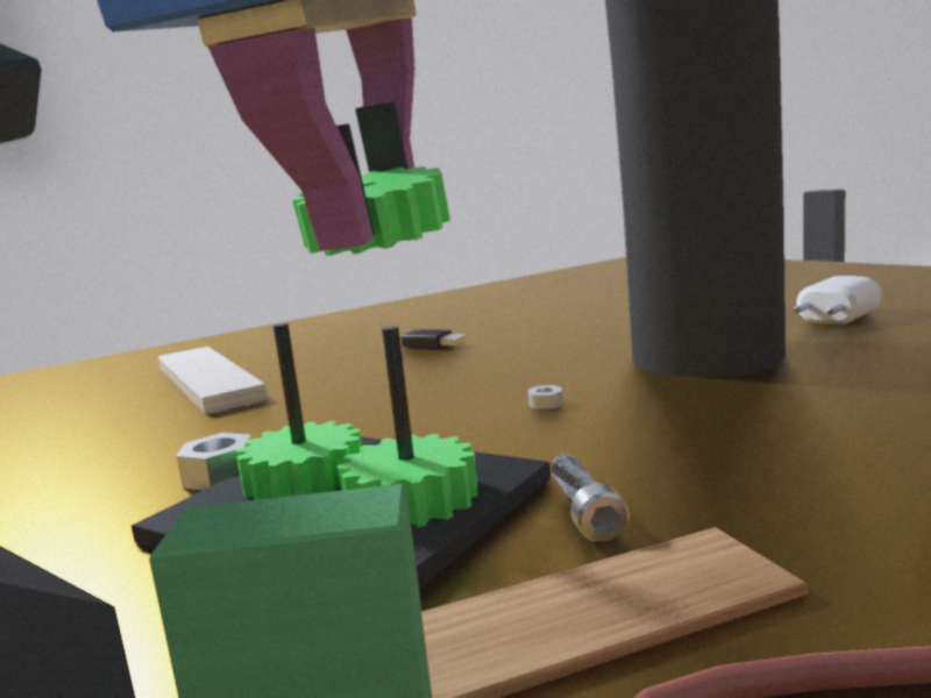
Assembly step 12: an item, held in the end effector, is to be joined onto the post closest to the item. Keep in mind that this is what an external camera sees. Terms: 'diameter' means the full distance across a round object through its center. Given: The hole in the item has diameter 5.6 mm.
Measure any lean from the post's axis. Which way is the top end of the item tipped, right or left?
It's tipped left.

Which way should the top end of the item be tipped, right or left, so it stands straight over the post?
It should be tipped right.

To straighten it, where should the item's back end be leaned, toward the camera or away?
It should be leaned away from the camera.

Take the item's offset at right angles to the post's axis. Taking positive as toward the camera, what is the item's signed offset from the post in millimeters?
+4.0 mm
